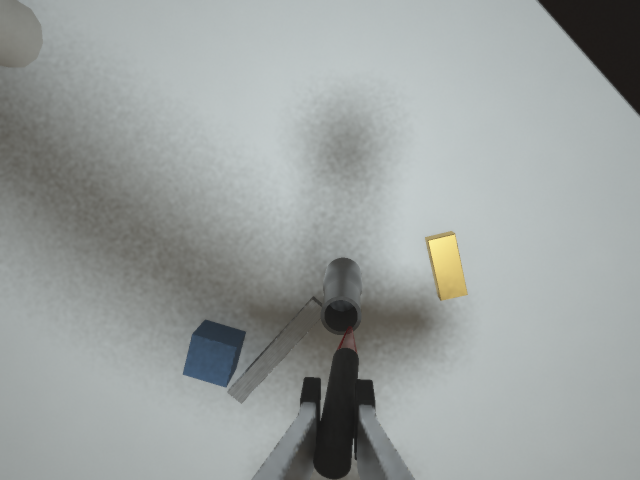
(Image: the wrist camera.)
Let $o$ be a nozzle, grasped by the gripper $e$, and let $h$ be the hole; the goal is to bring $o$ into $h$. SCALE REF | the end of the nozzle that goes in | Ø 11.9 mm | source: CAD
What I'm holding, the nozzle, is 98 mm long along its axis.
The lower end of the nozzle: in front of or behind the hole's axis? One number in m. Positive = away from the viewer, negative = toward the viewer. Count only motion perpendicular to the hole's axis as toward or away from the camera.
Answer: 0.0029
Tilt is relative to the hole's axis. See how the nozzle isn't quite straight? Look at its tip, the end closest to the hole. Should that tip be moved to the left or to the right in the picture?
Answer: Left
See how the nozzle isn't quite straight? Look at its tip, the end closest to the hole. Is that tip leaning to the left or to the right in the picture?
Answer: Right
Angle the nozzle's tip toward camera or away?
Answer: away
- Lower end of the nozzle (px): [350, 327]
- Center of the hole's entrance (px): [340, 315]
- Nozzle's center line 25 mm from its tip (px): [347, 351]
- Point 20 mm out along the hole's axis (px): [340, 330]
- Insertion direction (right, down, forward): [0.07, -0.20, 0.98]
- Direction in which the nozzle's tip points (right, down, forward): [0.13, -0.25, 0.96]
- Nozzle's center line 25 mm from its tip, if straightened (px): [350, 348]
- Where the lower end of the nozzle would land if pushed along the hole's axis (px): [350, 321]
